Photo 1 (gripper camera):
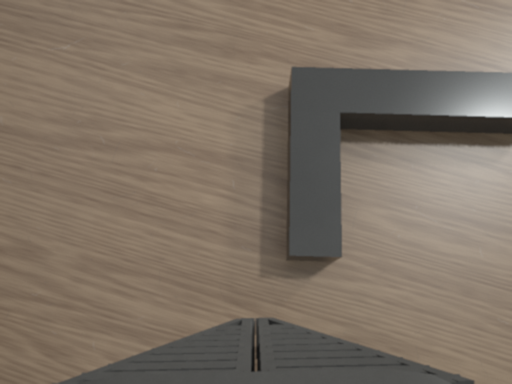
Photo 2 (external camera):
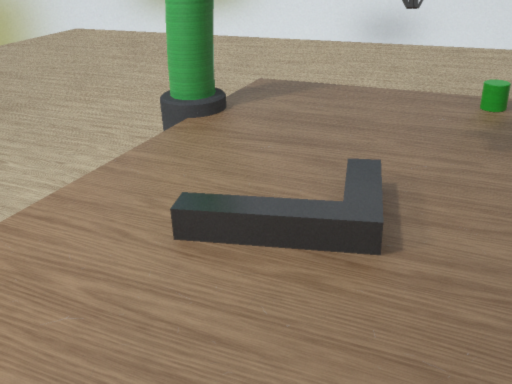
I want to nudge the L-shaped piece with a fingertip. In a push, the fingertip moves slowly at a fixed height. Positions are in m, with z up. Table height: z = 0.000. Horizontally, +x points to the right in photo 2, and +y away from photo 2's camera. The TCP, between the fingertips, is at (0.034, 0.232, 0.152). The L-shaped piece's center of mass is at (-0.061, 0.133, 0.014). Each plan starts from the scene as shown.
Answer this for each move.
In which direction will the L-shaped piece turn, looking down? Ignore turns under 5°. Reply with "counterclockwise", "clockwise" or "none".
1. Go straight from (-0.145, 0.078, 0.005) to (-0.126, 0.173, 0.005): clockwise
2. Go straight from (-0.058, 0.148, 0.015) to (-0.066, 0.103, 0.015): none
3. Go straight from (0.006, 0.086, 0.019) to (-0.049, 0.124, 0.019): none
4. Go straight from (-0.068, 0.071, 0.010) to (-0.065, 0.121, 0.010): none
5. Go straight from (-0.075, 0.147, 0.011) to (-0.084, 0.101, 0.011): counterclockwise
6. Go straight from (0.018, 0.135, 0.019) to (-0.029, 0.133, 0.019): none
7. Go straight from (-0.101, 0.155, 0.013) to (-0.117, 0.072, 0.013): counterclockwise
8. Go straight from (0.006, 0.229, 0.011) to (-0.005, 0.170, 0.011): clockwise
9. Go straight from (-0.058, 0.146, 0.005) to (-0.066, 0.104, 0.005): none
